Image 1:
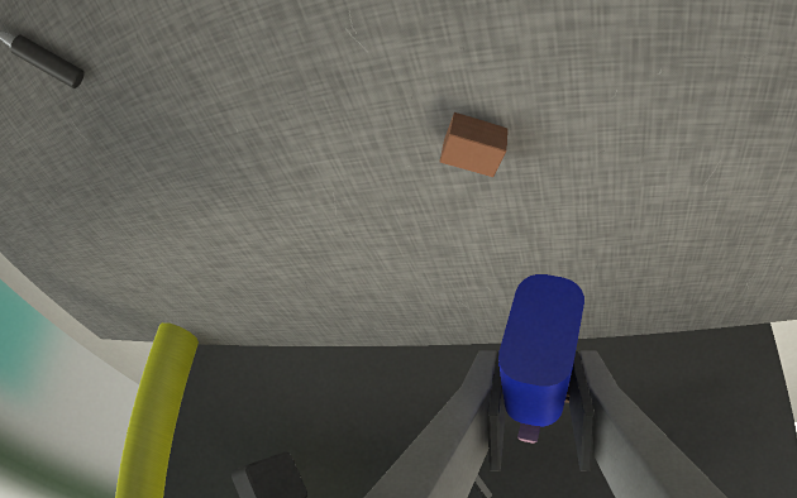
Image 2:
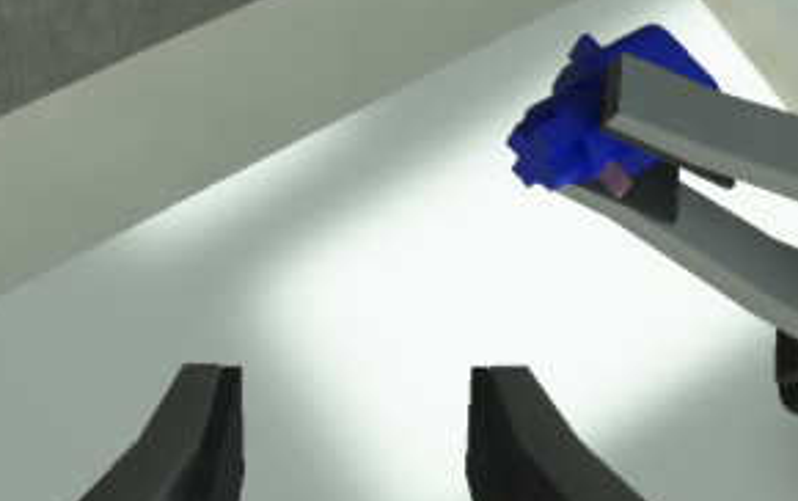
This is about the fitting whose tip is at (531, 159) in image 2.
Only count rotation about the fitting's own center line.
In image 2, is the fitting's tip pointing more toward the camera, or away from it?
Toward
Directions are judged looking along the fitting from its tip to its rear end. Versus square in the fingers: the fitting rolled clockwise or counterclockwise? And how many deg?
Counterclockwise, 12°
